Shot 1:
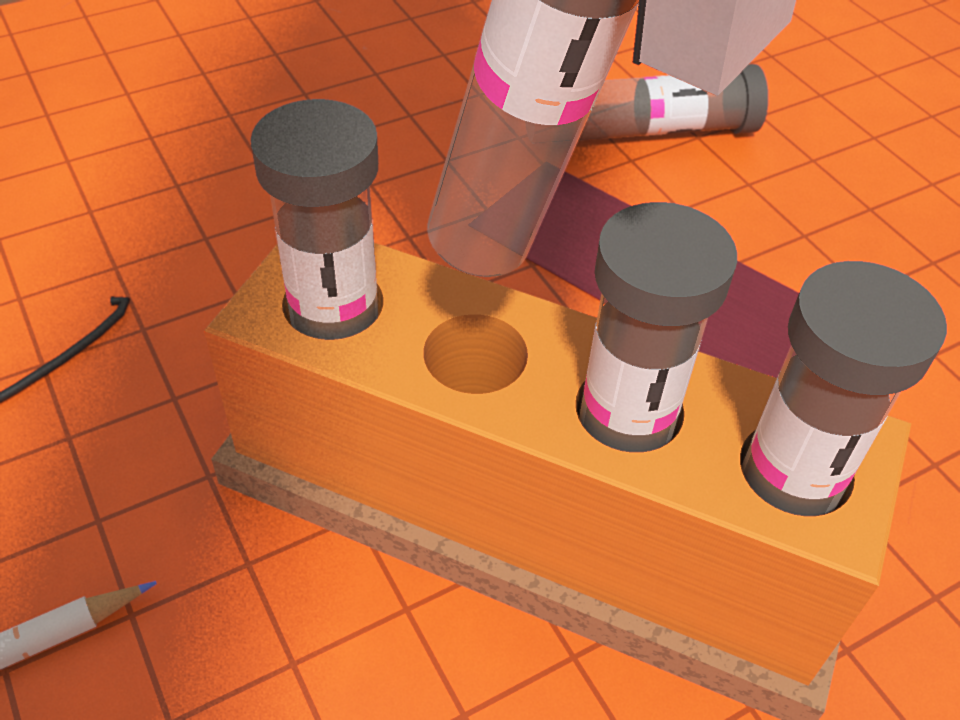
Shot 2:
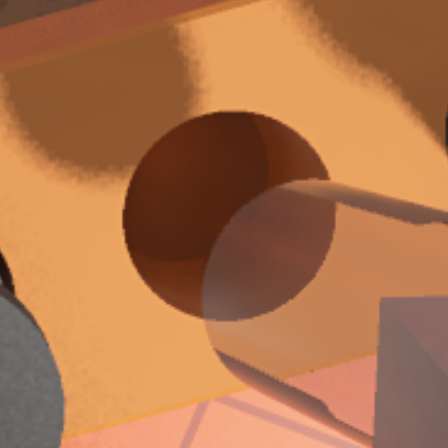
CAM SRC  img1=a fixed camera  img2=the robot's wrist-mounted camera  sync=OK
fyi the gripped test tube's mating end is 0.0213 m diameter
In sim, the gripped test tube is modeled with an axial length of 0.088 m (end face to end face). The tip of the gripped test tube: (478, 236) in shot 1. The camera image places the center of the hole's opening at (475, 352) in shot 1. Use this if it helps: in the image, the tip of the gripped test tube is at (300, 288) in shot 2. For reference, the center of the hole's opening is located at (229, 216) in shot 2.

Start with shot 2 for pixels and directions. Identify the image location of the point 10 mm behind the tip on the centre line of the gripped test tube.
(350, 307)

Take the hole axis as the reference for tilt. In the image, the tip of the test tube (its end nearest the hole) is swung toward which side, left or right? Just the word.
left

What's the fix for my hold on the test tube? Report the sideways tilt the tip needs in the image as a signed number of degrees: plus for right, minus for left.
14°

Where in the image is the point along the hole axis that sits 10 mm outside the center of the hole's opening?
(246, 231)

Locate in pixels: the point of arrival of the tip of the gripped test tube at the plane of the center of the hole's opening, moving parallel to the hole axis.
(230, 226)

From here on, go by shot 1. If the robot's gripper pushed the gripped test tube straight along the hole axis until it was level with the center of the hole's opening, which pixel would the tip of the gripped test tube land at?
(473, 355)

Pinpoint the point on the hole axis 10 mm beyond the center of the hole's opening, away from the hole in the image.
(476, 323)

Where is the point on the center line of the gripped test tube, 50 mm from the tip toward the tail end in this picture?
(547, 48)

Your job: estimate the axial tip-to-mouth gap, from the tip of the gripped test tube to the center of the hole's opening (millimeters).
37 mm

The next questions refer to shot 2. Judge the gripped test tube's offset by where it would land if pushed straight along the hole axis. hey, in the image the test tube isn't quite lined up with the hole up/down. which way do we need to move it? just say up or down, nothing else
up

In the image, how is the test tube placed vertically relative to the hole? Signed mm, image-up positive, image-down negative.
-1 mm
